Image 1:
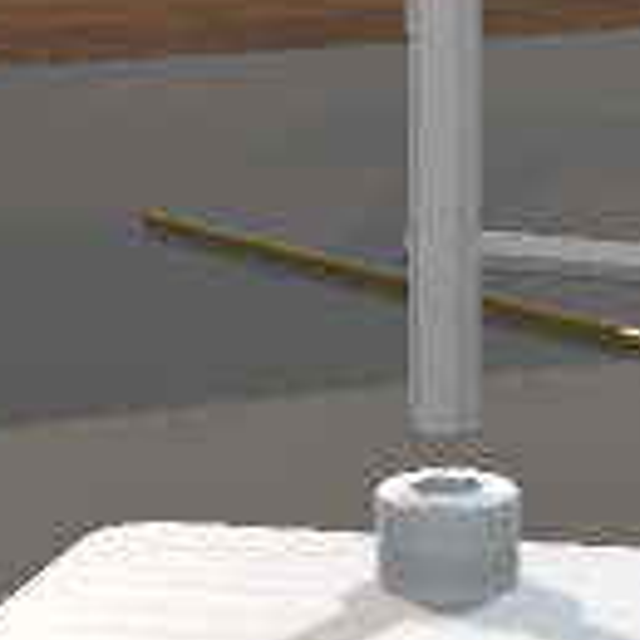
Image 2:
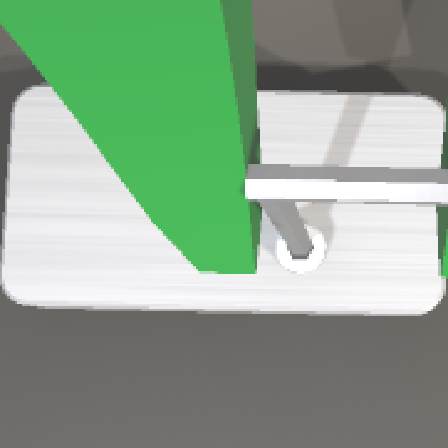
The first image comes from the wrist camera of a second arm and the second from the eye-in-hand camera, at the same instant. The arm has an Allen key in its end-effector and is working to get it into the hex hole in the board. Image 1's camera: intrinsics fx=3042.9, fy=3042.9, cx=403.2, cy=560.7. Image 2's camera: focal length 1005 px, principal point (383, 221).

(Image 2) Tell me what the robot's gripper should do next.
It's lined up and straight, so guide it straight in.
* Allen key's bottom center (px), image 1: (443, 430)
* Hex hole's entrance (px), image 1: (447, 485)
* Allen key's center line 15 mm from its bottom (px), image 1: (443, 201)
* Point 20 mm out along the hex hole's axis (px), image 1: (446, 181)
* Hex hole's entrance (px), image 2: (300, 246)
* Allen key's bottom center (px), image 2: (300, 244)
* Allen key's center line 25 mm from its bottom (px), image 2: (290, 226)
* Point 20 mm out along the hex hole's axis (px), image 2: (293, 233)
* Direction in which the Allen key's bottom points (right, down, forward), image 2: [-0.02, 0.14, 0.99]
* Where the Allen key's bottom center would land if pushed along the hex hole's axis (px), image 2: (301, 246)
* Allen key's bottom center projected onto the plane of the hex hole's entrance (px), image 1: (443, 485)
